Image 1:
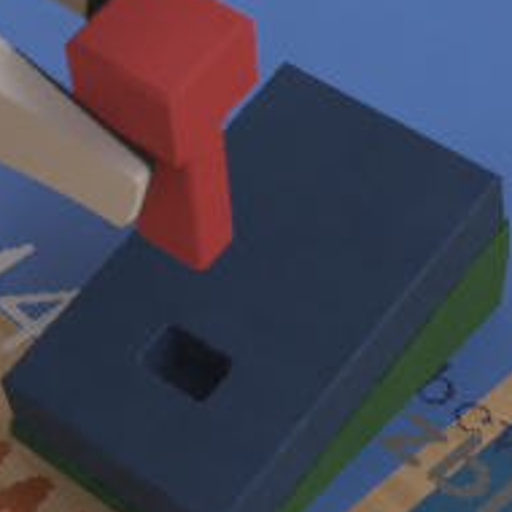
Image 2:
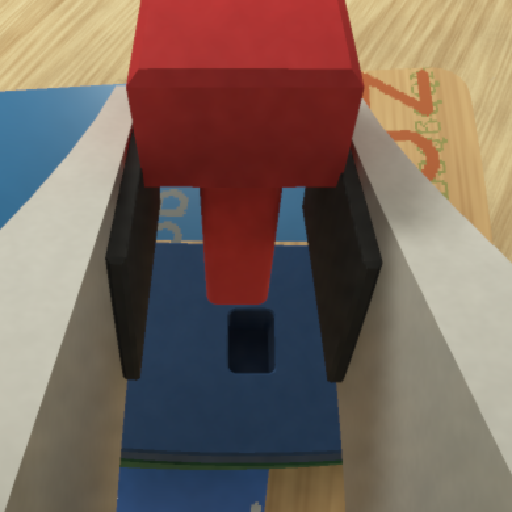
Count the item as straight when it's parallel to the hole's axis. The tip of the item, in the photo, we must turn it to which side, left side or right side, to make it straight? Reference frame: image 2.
left
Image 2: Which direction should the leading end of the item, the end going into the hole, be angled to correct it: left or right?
left
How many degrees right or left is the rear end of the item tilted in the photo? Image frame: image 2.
3° left.
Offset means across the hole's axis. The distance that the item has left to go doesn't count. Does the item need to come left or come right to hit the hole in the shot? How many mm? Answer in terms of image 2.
Right, 4.9 mm
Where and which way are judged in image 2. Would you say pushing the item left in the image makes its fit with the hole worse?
Yes
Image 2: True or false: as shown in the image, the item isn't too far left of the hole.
False
